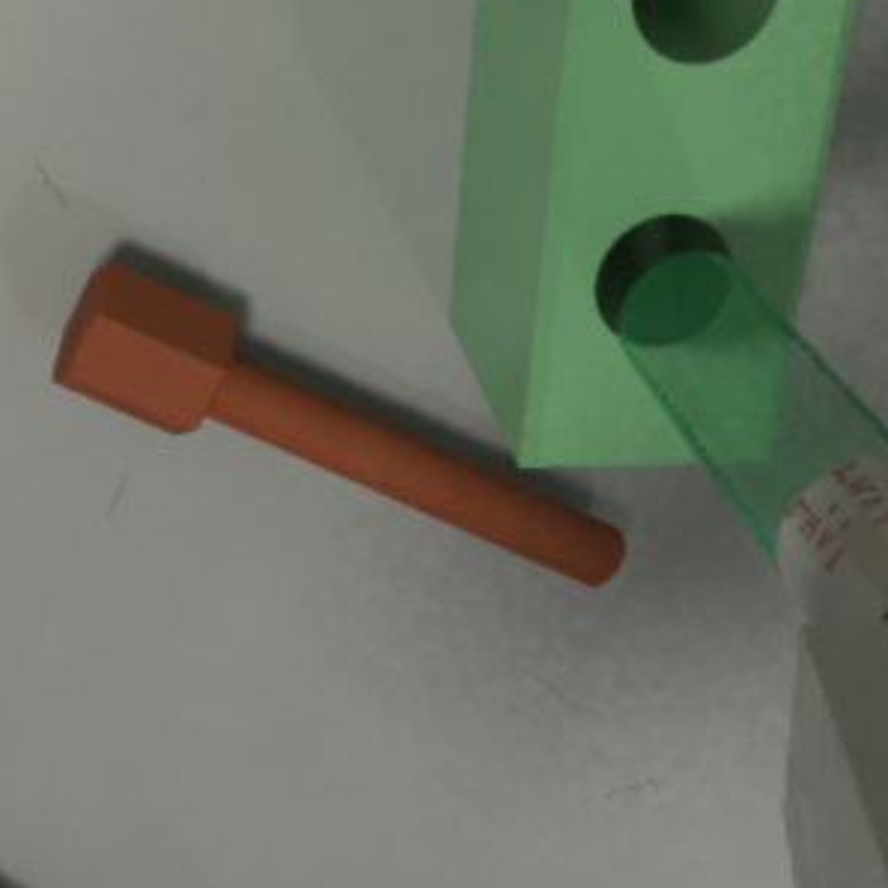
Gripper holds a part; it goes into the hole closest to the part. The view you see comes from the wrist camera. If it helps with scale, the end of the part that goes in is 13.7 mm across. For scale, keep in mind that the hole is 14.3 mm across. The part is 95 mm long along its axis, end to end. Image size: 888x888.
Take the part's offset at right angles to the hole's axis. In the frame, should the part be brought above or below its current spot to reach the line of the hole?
Above
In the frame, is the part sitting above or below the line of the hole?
Below
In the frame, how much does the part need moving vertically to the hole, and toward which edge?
0.8 mm, toward the top edge
